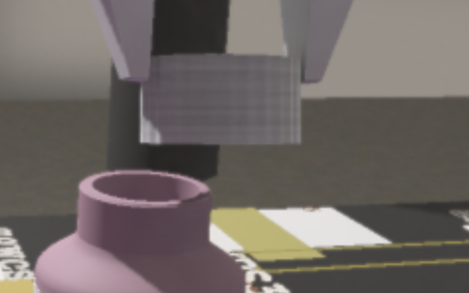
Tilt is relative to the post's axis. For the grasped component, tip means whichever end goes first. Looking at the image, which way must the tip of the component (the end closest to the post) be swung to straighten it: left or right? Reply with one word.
left
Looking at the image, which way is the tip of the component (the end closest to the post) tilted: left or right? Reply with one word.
right
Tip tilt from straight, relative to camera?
11° toward the camera.
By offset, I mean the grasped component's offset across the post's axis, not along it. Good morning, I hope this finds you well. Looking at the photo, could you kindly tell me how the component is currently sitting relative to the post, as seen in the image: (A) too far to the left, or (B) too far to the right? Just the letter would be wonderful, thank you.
B
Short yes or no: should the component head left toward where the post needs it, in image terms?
Yes
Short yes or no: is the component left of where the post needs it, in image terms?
No
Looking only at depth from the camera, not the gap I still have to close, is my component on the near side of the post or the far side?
It's on the near side.
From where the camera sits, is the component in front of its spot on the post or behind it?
in front
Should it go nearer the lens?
No
